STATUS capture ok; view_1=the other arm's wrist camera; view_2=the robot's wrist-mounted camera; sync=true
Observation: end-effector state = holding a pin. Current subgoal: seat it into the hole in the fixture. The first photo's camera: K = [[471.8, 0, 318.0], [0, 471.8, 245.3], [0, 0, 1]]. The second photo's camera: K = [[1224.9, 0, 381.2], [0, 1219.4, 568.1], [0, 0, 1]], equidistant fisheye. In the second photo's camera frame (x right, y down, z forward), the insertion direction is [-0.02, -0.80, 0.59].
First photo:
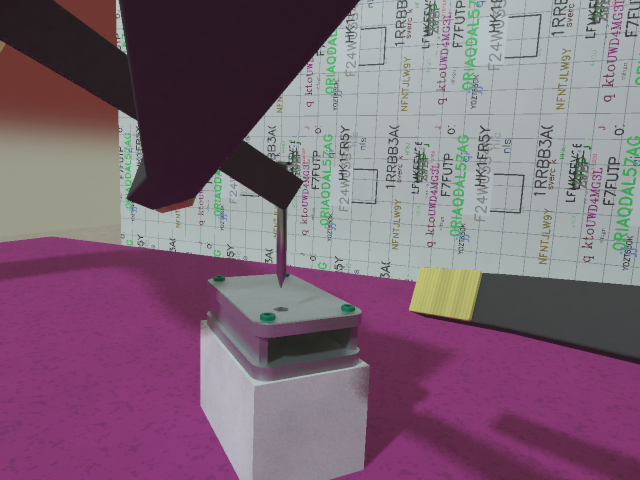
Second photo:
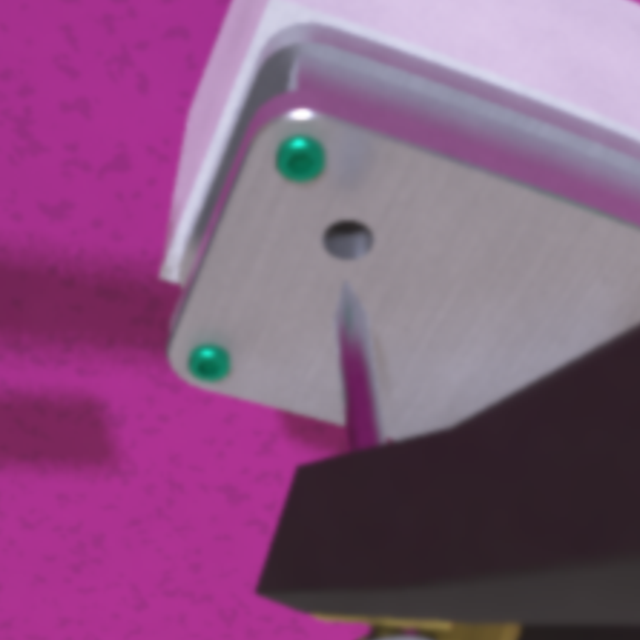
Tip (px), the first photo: (281, 288)
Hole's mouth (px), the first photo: (281, 309)
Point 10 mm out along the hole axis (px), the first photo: (282, 282)
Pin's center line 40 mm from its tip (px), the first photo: (282, 177)
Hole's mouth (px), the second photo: (348, 240)
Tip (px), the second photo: (346, 282)
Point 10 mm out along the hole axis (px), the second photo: (348, 298)
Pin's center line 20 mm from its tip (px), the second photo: (364, 428)
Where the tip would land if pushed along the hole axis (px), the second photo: (346, 235)
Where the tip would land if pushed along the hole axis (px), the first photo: (280, 309)
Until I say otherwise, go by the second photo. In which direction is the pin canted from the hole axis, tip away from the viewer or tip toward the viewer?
Toward
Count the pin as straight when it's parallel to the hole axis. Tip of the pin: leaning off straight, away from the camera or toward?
Toward
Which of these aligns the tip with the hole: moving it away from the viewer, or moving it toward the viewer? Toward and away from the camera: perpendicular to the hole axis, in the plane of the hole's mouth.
Away
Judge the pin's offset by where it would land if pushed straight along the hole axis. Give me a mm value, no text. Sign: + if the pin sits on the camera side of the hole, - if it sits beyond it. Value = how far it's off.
1
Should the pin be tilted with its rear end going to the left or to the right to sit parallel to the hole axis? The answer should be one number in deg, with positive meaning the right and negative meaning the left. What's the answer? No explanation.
-5
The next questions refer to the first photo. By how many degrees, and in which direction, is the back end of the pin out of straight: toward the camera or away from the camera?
6°, away from the camera
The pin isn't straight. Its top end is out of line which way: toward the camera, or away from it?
away
